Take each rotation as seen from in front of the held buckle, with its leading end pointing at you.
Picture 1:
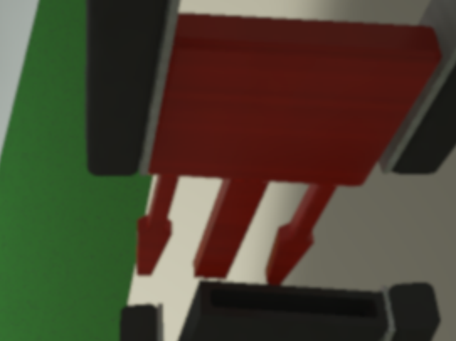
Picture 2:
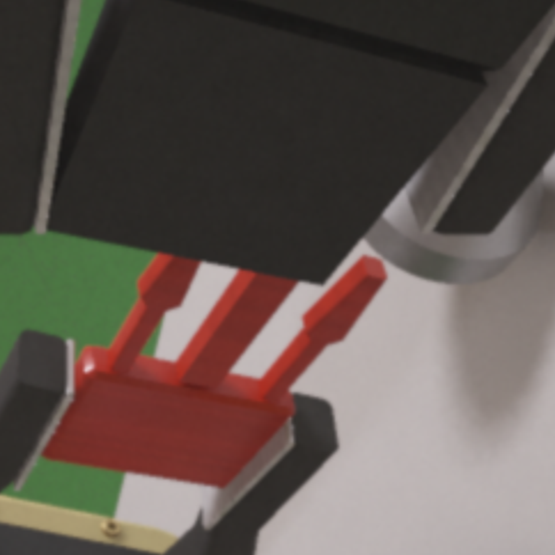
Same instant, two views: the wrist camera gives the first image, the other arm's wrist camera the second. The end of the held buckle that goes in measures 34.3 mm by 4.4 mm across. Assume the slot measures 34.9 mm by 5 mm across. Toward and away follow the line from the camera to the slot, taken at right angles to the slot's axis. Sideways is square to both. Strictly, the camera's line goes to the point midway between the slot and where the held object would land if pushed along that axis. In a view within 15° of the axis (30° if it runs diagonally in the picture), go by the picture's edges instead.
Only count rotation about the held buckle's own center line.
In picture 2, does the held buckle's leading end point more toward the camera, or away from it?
Toward
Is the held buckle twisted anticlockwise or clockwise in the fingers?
Anticlockwise
